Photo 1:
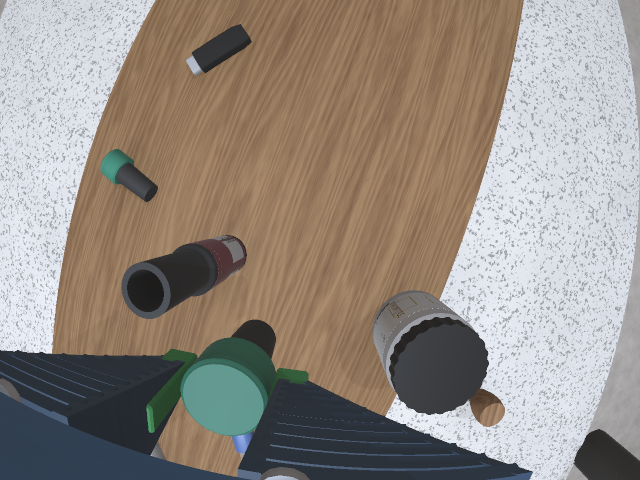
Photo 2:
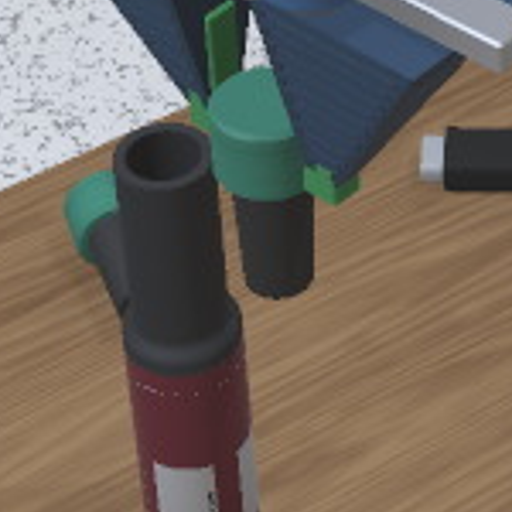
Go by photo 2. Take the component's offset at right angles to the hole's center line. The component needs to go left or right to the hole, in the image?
Left
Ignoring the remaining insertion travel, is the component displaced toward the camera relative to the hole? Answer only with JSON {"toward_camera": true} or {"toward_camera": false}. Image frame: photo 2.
{"toward_camera": true}
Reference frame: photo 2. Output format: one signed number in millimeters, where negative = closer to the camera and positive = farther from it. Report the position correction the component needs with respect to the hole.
38.0
